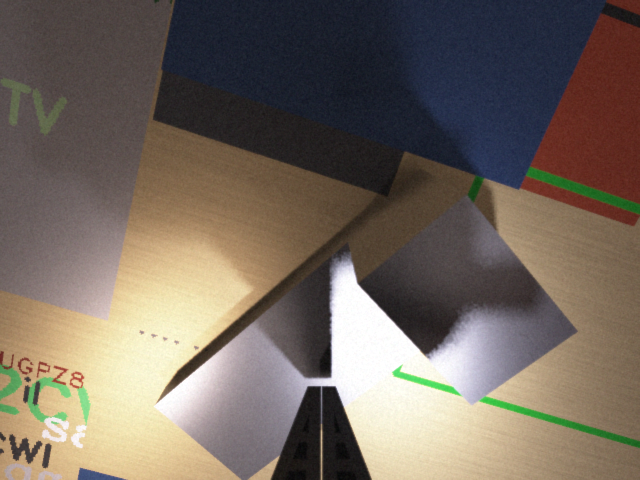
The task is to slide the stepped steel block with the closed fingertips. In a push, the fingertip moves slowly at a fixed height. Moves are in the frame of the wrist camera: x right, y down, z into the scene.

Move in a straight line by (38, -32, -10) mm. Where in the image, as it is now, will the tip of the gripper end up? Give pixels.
(449, 298)

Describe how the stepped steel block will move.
It slides, and turns counterclockwise by about 15° (seen from above).

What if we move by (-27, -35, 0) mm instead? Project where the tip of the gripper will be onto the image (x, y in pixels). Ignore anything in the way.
(236, 283)
